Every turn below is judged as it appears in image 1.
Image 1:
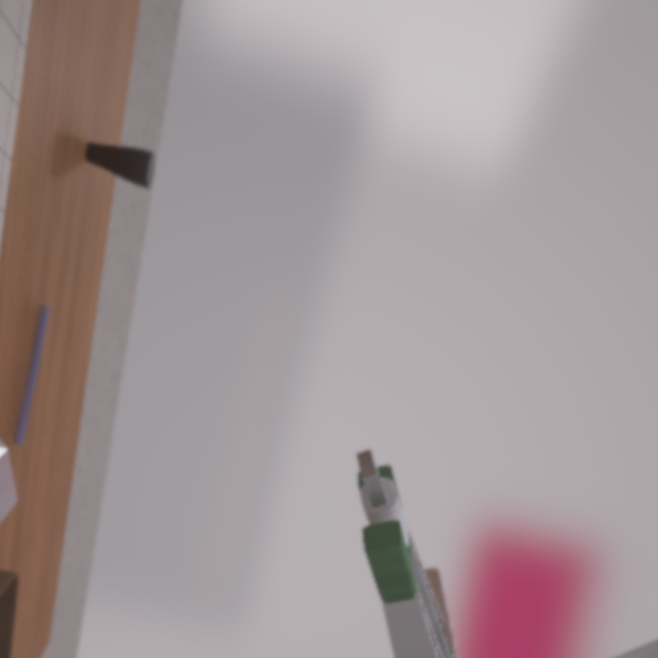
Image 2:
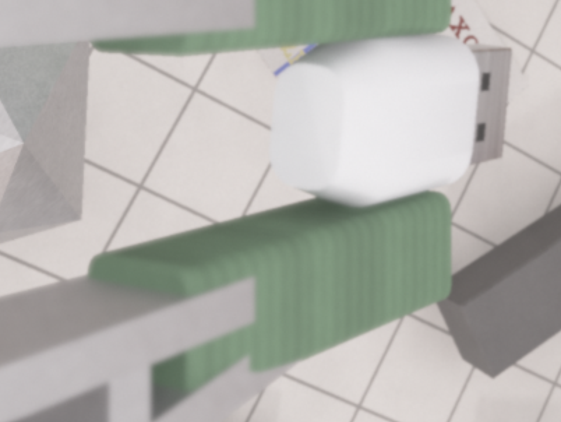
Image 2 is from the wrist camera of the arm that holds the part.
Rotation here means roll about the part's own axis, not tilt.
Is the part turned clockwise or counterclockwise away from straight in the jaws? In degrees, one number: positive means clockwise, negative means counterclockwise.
-5

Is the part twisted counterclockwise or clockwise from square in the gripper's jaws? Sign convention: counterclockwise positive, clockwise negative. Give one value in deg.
5

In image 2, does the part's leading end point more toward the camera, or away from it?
away
